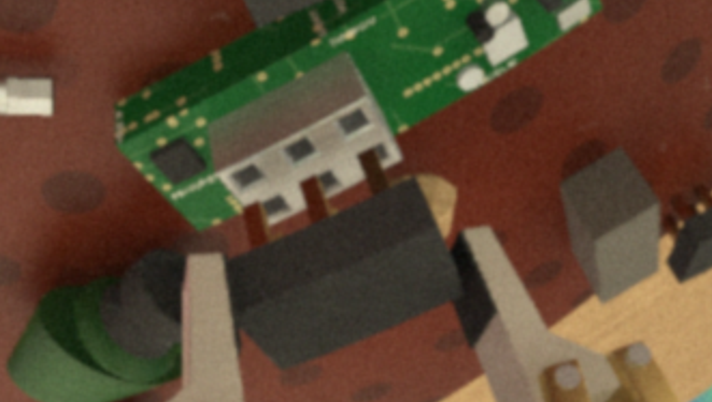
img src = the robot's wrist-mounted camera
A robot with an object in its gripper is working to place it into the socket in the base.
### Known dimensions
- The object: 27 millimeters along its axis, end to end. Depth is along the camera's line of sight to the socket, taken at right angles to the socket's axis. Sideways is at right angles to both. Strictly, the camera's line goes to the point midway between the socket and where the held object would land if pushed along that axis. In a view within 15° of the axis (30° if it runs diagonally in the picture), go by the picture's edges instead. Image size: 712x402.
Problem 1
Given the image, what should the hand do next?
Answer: Turn the object 3° counterclockwise, as seen from its back end. Then slide it straight in.
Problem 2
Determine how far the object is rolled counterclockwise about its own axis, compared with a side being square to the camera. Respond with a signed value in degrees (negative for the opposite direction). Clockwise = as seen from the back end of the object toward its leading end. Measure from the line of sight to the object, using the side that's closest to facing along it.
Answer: 8
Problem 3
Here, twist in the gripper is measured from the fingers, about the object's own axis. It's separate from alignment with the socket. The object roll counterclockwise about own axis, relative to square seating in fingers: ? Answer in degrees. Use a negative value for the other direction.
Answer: 31
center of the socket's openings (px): (312, 168)
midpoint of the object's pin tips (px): (320, 200)
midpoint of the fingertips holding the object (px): (341, 265)
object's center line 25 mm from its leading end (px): (352, 301)
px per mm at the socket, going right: 4.9
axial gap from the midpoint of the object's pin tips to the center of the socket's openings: 8.8 mm
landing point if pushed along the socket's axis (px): (311, 169)
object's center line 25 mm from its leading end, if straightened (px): (350, 302)
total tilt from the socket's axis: 1°
